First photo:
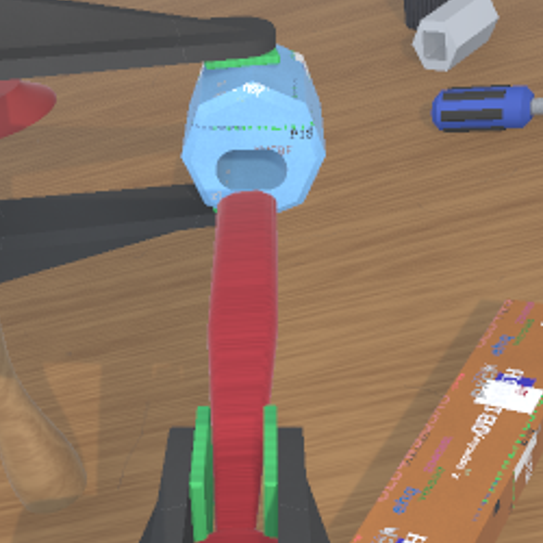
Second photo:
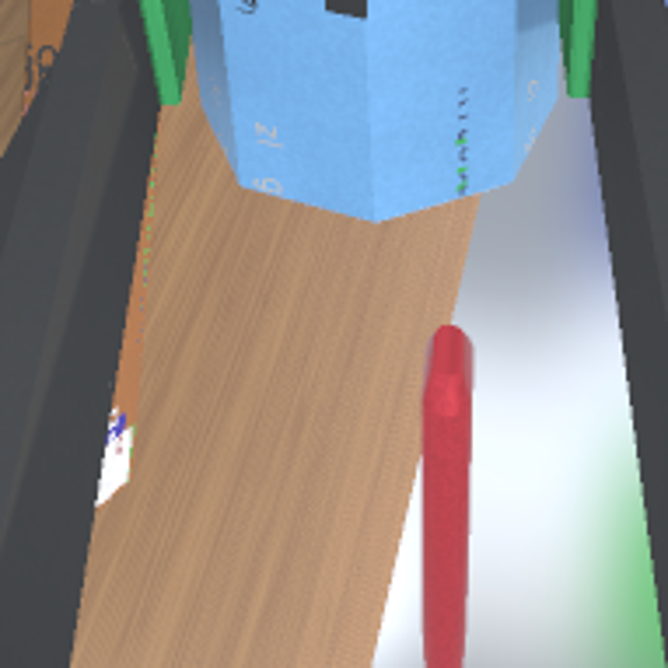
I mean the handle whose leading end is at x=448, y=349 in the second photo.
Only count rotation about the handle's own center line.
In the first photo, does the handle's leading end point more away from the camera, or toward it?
Away
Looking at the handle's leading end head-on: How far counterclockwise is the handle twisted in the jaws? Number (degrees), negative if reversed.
-4.5
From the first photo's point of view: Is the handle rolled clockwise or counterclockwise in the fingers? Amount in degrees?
Counterclockwise, 4.5°
